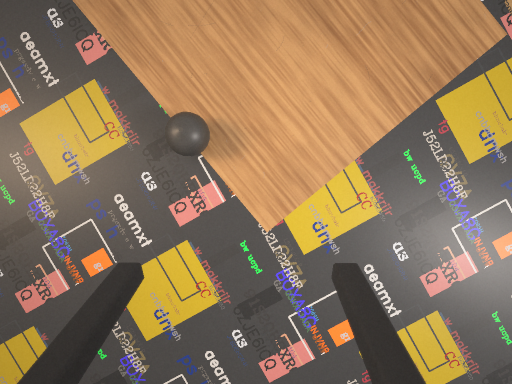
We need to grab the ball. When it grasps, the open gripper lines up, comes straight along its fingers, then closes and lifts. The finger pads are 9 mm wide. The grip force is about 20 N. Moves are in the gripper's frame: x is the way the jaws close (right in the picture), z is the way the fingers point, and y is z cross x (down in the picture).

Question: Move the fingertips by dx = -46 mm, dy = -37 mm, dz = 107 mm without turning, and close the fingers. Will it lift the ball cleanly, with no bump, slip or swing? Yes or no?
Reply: Yes
